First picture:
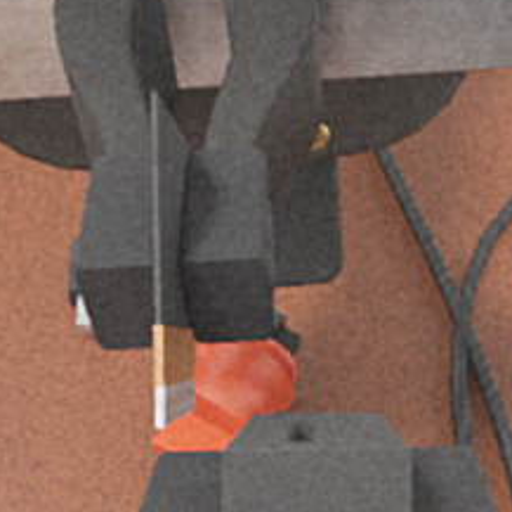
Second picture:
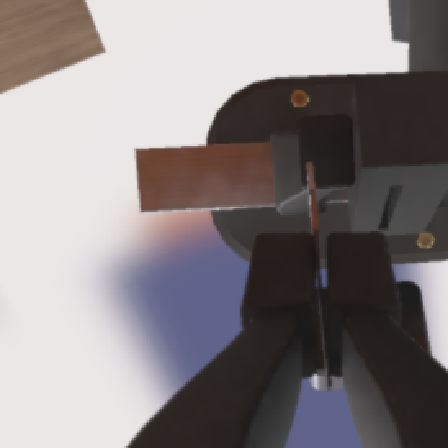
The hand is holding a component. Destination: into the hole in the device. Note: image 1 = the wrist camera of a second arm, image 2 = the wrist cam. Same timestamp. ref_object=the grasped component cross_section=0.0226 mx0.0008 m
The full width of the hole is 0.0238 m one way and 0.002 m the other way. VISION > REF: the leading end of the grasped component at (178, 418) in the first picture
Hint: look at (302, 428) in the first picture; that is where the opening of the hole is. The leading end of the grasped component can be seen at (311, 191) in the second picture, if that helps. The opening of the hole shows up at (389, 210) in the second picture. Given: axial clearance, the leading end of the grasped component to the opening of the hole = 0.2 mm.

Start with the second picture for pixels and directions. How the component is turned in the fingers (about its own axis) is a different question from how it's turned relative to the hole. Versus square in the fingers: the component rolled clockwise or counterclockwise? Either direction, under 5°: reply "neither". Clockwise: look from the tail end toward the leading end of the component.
neither
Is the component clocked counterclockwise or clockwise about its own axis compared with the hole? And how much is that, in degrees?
0°
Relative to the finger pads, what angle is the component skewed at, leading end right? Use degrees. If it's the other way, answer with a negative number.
-4
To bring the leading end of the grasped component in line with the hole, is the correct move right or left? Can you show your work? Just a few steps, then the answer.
Leading end at (311, 191), hole at (389, 210)
Gap along the axis ≈ 0.2 mm
Pushed straight in, it lands at (311, 190)
Its miss has a component of 76.4 px left
Scale that way ≈ 5.74 px/mm
Offset = 76.4 / 5.74 = 13.3 mm
So: Right
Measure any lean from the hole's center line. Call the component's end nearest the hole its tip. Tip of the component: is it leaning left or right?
Left.
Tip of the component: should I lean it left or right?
Right.
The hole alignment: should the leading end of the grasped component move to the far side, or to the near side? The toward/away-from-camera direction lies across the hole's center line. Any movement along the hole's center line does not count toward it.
Far side
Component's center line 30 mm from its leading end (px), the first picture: (173, 138)
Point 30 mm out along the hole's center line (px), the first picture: (296, 106)
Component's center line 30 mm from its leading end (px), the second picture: (328, 379)
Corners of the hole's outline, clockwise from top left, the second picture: (391, 186), (403, 186), (388, 229), (378, 230)
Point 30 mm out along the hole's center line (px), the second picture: (406, 376)
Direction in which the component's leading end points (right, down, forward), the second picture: [-0.10, -0.96, 0.27]
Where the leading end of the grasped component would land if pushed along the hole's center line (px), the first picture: (178, 419)
